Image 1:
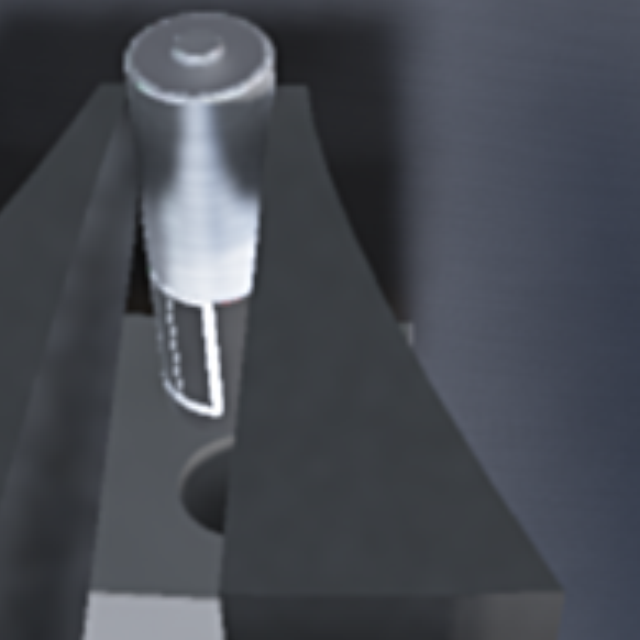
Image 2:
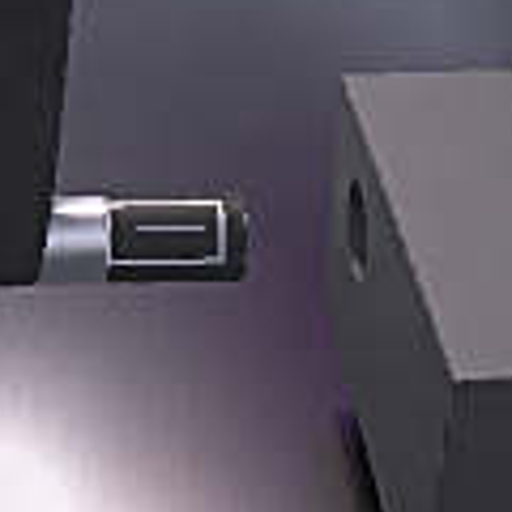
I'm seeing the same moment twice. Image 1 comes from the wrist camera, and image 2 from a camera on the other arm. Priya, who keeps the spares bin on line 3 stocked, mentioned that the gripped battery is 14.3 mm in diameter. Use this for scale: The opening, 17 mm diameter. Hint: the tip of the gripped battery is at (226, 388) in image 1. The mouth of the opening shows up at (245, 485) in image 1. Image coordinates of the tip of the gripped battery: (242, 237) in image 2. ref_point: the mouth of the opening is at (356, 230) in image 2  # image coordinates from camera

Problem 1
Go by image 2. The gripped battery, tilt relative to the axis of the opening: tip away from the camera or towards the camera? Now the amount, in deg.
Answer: away, 1 degree
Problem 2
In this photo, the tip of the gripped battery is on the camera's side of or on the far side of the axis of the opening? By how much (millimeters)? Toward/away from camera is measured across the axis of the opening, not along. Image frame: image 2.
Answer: camera's side, 1.3 mm
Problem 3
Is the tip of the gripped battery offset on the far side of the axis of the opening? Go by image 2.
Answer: no
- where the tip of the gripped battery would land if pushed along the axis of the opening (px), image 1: (235, 488)
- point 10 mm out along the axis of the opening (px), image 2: (298, 233)
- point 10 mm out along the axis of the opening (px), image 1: (241, 435)
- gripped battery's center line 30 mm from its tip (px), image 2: (61, 241)
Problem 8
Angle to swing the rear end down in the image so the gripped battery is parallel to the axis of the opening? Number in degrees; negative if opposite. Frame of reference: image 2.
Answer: 1
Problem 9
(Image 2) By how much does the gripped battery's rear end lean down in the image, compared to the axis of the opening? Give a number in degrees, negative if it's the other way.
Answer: -1
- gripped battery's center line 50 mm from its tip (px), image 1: (198, 53)
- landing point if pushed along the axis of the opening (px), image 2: (358, 231)
